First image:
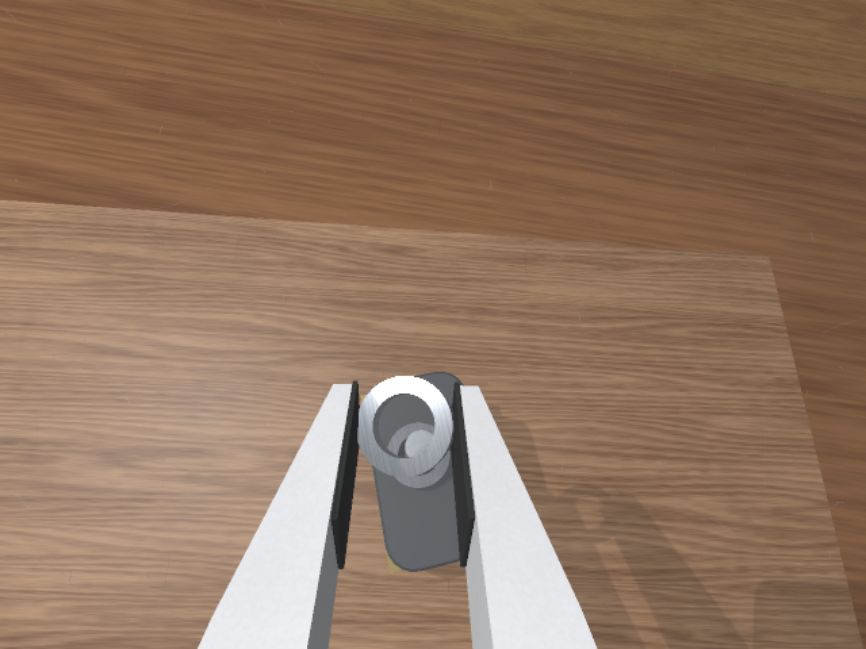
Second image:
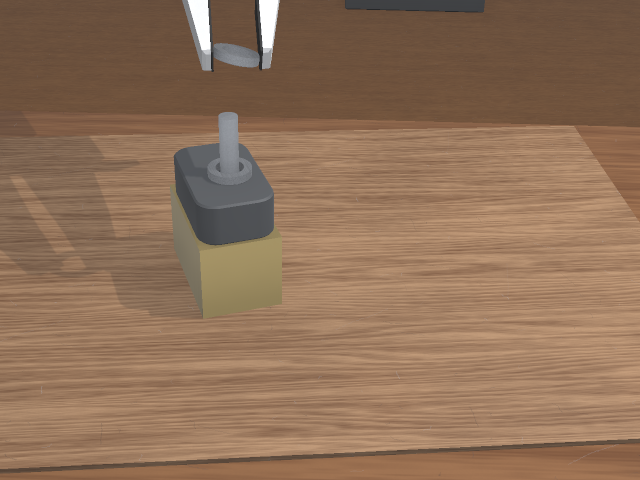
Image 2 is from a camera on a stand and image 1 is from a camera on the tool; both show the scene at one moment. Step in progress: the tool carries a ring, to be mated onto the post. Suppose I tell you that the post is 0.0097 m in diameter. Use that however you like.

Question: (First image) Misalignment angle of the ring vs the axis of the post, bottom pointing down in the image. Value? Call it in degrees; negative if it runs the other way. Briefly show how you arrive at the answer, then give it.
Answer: Bottom at (408, 425)
10 mm back along its center line: (397, 425)
If it were straight, that would be at (408, 418)
The difference has a component of 6.3 px down in the image
At about 4.65 px/mm, that's 6.3 / 4.65 = 1.4 mm
Its top leans asin(1.4 / 10) = 8° that way, so its bottom points up in the image
Answer: -8

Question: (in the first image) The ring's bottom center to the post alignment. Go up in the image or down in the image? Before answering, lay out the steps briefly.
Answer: Bottom at (408, 425), post at (421, 446)
Gap along the axis ≈ 30.3 mm
Pushed straight on, it lands at (407, 440)
Its miss has a component of 6.3 px up in the image
Scale that way ≈ 3.41 px/mm
Offset = 6.3 / 3.41 = 1.8 mm
Answer: down

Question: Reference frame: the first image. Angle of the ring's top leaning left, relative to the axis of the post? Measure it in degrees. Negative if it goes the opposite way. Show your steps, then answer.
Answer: Bottom at (408, 425)
10 mm back along its center line: (397, 425)
If it were straight, that would be at (408, 418)
The difference has a component of 11.0 px left
At about 4.62 px/mm, that's 11.0 / 4.62 = 2.4 mm
Its top leans asin(2.4 / 10) = 14° that way, so its bottom points right
Answer: +14

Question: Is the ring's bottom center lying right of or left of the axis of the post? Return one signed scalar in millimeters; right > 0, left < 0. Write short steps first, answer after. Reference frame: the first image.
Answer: Bottom at (408, 425), post at (421, 446)
Gap along the axis ≈ 30.3 mm
Pushed straight on, it lands at (407, 440)
Its miss has a component of 14.1 px left
Scale that way ≈ 3.34 px/mm
Offset = 14.1 / 3.34 = 4.2 mm
Answer: -4.2
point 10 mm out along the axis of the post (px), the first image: (422, 442)
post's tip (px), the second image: (228, 116)
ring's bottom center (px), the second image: (235, 59)
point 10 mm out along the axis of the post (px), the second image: (227, 97)
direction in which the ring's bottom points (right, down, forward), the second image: [-0.24, 0.90, 0.38]
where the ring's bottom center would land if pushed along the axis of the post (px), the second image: (236, 117)

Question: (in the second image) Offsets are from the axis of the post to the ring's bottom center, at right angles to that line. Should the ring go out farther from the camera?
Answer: Yes

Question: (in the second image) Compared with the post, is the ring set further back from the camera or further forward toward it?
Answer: Further forward

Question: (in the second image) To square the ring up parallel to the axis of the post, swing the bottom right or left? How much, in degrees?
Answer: right, 13°

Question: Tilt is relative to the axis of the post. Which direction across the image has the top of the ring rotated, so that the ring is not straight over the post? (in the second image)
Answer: Right
